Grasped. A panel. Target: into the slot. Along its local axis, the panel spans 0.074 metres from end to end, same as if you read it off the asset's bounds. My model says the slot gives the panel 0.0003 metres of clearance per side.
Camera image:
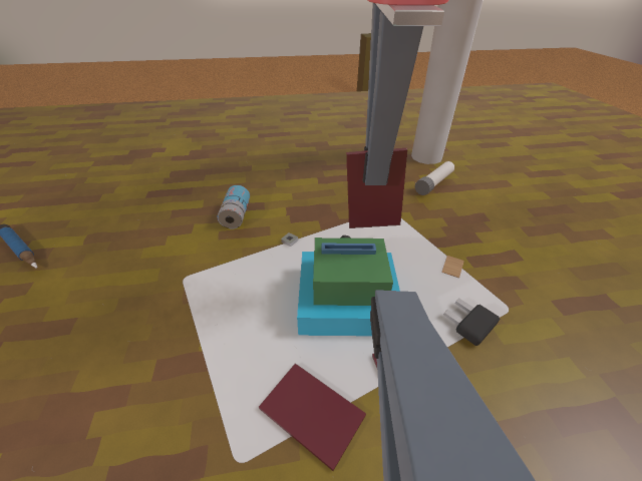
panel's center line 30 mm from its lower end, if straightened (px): (378, 198)
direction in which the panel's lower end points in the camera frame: [0.08, 0.76, 0.64]
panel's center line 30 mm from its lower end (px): (375, 198)
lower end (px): (374, 225)
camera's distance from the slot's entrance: 32.0 cm
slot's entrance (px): (348, 246)
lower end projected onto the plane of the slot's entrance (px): (371, 247)
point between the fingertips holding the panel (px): (374, 178)
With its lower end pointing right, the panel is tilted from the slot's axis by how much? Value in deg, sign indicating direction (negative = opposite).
5
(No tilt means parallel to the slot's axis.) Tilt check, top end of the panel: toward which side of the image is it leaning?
Left
